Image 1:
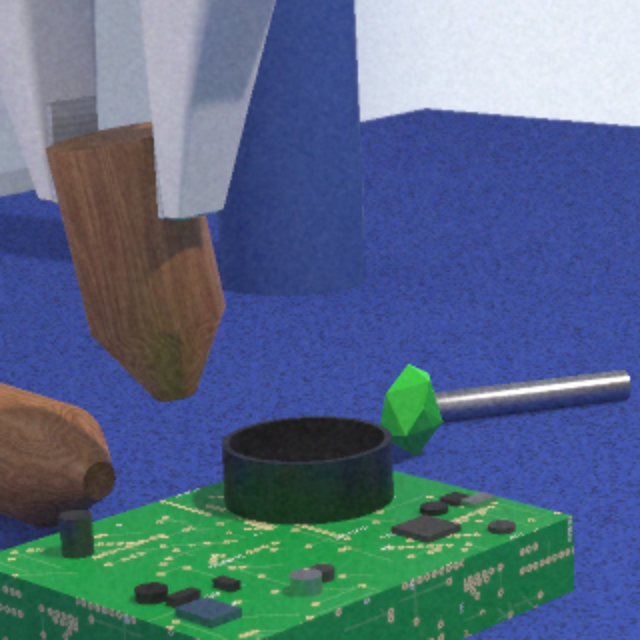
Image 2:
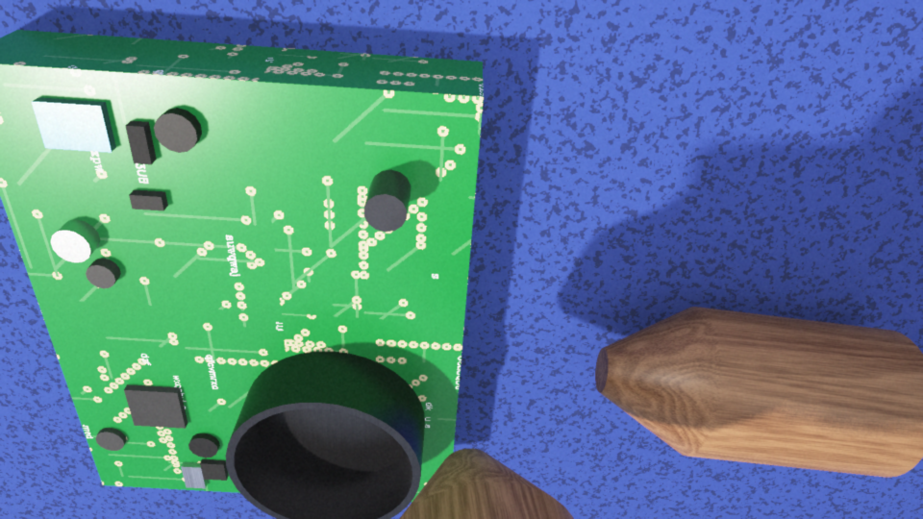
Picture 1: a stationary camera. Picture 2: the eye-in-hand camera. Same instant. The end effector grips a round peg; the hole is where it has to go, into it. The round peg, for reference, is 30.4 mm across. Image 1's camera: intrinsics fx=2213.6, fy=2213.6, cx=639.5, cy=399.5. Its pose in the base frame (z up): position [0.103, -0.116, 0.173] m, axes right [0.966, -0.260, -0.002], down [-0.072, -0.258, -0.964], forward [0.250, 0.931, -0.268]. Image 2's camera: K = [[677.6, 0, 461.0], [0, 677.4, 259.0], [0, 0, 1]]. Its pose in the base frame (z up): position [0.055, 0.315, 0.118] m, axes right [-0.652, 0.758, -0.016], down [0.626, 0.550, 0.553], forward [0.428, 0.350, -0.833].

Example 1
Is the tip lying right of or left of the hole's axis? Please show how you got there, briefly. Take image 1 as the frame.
Tip at [176, 395], hole at [307, 439]
Gap along the axis ≈ 8.6 mm
Pushed straight in, it lands at [178, 432]
Its miss has a component of 128.1 px left
Scale that way ≈ 4.5 px/mm
Offset = 128.1 / 4.5 = 28.5 mm
Final answer: left

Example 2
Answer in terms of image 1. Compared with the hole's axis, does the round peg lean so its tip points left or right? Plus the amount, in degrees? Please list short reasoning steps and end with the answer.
Tip at [176, 395]
50 mm back along its center line: [125, 180]
If it were straight, that would be at [163, 176]
The difference has a component of 37.6 px left
At about 4.66 px/mm, that's 37.6 / 4.66 = 8.1 mm
Its tail end leans asin(8.1 / 50) = 9° that way, so its tip points right
Final answer: right, 9 degrees

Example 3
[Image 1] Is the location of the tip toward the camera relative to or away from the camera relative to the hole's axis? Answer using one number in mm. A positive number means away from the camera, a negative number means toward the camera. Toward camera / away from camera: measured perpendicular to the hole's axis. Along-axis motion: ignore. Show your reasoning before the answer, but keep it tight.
Image 1: tip at [176, 395], hole at [307, 439]
Image 2: tip at [467, 468], hole at [323, 471]
Let g be the gap along the axis, d the offset away from image 1's camera, and s the offset to the right in image 1
s ≈ -28.5 mm
In image 1 it looks 11.2 mm out along the axis: 0.96 g + 0.28 d + 0.01 s = 11.2
In image 2 it looks 24.0 mm across the axis (right is positive): 0.86 d - 0.51 s = 24.0
Solving: g = 8.8 mm, d = 11.0 mm
Final answer: 11.0

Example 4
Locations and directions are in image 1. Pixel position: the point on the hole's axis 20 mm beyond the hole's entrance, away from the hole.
[303, 352]

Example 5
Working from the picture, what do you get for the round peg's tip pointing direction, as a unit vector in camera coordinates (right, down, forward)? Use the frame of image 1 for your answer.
[0.16, 0.95, 0.28]

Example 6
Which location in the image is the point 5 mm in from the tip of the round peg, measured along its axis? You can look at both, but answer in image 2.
[470, 489]

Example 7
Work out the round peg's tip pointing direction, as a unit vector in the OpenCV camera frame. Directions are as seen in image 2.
[-0.11, -0.46, 0.88]

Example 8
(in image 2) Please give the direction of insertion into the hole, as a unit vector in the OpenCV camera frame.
[0.02, -0.55, 0.83]

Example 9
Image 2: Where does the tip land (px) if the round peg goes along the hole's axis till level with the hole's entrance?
[467, 430]

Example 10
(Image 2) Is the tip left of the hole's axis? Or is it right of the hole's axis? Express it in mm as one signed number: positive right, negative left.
26.1

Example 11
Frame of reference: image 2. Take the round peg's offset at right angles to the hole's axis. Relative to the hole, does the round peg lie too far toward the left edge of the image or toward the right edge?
It lies too far toward the right edge.
